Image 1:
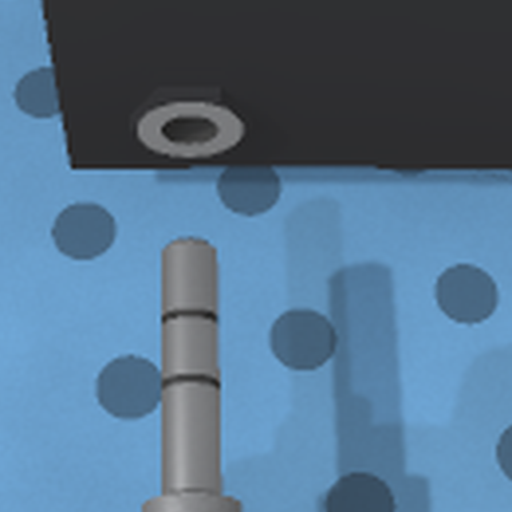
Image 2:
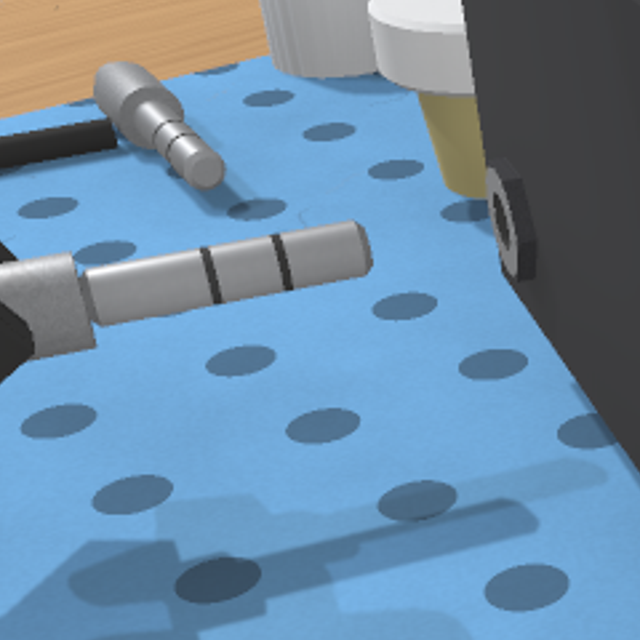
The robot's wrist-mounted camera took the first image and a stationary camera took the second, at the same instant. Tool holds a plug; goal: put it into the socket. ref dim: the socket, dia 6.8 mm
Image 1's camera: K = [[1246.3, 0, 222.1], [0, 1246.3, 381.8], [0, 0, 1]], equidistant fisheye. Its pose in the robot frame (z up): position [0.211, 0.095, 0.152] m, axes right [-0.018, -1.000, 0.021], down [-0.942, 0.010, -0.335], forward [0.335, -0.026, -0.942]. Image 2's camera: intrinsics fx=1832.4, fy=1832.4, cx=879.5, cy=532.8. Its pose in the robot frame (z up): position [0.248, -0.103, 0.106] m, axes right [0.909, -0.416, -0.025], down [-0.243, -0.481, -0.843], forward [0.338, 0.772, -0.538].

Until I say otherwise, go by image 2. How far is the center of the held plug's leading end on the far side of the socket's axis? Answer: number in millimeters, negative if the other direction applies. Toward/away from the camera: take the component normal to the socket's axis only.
0.2
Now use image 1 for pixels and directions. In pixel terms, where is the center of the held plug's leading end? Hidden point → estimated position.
[189, 245]
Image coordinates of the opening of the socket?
[190, 130]
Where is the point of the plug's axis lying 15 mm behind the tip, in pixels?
[190, 370]
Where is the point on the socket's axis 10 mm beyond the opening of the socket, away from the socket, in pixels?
[190, 204]
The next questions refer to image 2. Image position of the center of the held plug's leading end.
[367, 246]
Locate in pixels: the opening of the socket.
[501, 221]
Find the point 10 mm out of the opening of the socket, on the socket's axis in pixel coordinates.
[414, 238]
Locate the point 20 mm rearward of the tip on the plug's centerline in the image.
[181, 281]
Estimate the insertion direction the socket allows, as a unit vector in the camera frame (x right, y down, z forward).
[0.91, -0.24, 0.34]
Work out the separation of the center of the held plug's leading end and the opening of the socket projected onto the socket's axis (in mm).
15.2 mm
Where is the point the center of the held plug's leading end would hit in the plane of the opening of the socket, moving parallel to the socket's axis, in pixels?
[501, 221]
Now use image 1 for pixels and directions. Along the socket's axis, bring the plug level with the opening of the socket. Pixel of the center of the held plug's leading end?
[188, 130]
